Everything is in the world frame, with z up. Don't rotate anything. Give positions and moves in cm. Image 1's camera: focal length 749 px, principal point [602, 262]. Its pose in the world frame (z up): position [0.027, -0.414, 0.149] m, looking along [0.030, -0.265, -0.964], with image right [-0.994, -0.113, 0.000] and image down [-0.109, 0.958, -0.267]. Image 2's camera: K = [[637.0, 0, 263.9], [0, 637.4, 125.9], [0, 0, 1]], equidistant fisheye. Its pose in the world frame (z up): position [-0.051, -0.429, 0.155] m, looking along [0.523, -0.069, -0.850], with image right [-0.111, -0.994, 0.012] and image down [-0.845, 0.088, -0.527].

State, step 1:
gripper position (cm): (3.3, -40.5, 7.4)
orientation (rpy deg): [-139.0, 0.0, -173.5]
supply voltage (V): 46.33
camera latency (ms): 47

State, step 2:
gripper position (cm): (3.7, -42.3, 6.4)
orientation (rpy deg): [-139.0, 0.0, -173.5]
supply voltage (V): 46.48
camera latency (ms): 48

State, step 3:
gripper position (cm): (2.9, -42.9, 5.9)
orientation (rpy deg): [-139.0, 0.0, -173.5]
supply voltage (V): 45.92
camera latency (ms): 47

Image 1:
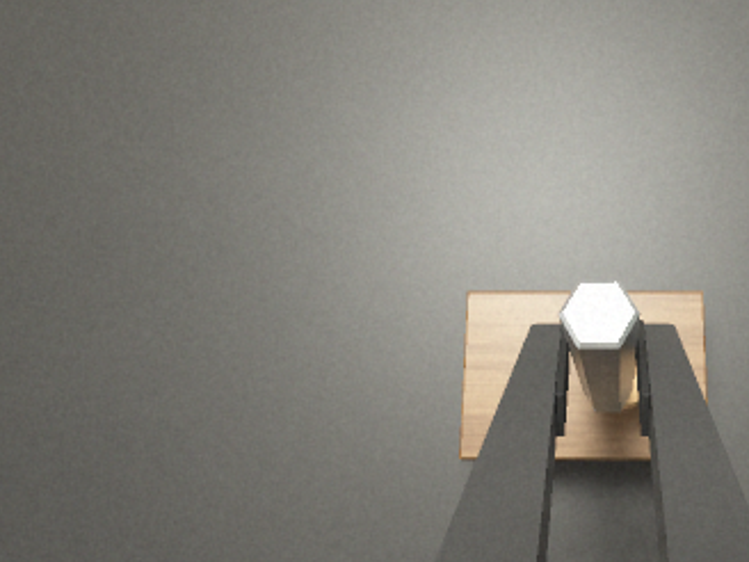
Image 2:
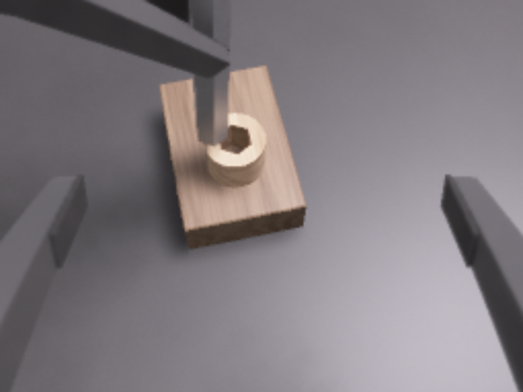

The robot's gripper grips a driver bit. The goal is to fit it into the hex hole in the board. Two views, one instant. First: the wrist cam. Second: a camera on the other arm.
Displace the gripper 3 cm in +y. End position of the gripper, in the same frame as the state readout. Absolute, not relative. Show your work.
Now at (2.9, -42.9, 5.9)
Move by (0.0, 3.0, 0.0)
x: 2.9 + 0.0 = 2.9
y: -42.9 + 3.0 = -39.9
z: 5.9 + 0.0 = 5.9
Answer: (2.9, -39.9, 5.9)
